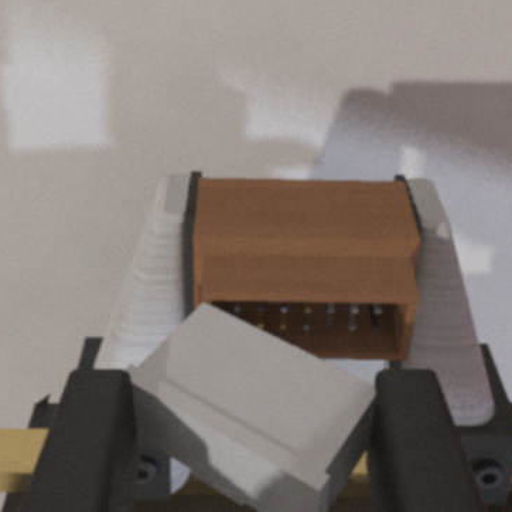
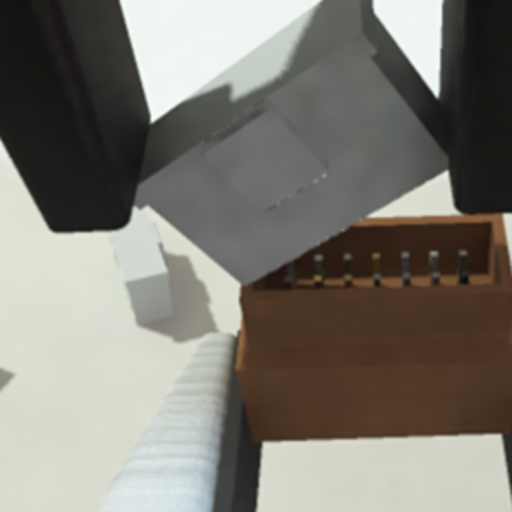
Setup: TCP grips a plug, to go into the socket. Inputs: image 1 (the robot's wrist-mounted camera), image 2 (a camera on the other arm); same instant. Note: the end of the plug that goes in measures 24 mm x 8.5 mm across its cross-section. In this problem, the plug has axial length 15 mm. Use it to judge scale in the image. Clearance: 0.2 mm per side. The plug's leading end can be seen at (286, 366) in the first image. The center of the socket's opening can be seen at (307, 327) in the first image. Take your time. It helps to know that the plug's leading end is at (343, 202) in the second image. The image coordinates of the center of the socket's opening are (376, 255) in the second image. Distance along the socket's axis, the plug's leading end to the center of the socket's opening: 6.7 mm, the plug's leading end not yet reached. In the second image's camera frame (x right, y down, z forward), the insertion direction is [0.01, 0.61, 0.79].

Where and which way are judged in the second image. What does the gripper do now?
Tilt the plug's tail end 34 degrees right, pivoting on its leading end. Shift the plug 2.9 mm right. Then push it straight in.

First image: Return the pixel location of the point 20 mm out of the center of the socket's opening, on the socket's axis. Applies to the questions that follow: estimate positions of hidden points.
(318, 468)

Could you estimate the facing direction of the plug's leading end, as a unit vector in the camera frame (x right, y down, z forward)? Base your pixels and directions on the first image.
[0.55, -0.43, 0.71]

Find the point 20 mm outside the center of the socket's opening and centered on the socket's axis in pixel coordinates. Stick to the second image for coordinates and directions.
(370, 77)

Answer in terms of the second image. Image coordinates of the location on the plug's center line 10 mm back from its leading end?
(275, 129)

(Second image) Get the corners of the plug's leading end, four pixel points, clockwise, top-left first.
(250, 230), (447, 110), (456, 168), (246, 288)

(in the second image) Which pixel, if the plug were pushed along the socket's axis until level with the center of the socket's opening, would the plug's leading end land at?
(347, 253)

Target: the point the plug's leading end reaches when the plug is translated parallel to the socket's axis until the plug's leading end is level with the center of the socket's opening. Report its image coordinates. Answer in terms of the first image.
(284, 325)

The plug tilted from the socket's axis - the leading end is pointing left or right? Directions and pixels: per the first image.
Right

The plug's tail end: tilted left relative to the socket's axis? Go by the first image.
Yes

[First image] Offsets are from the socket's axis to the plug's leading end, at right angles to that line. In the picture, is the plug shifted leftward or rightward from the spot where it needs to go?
It's shifted leftward.

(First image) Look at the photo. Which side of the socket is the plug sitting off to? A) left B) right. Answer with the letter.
A
